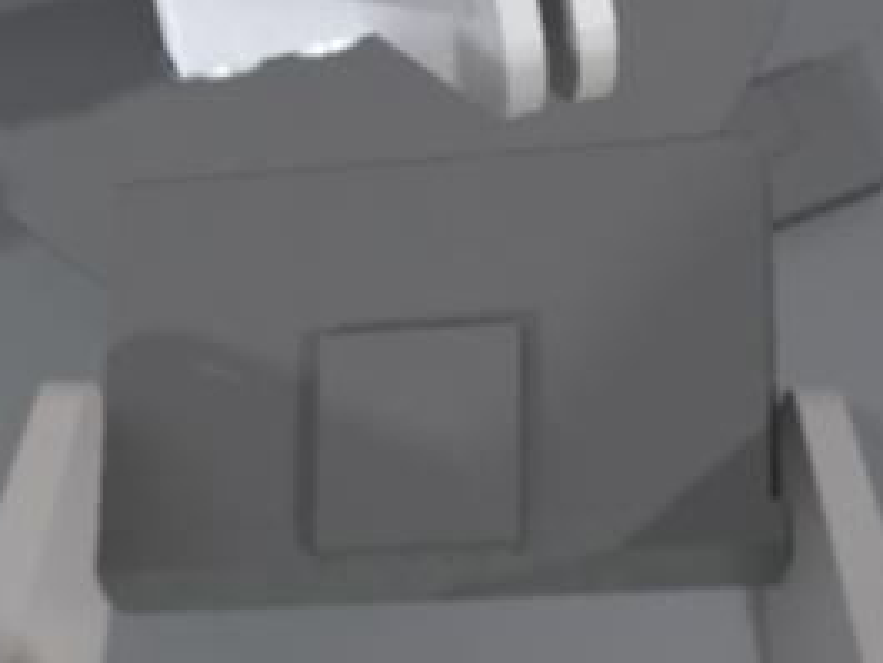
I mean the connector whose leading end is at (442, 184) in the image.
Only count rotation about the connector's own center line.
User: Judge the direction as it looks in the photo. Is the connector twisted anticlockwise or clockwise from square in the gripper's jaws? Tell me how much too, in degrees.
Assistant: Anticlockwise, 12 degrees
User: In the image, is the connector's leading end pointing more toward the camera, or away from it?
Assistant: Away
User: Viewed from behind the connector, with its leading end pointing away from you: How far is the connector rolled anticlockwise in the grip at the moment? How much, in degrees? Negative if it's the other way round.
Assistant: 12
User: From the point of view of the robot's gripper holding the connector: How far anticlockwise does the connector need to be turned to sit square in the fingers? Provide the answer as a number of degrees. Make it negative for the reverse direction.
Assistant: -12
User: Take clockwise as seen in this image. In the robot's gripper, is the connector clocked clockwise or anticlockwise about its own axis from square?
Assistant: Anticlockwise
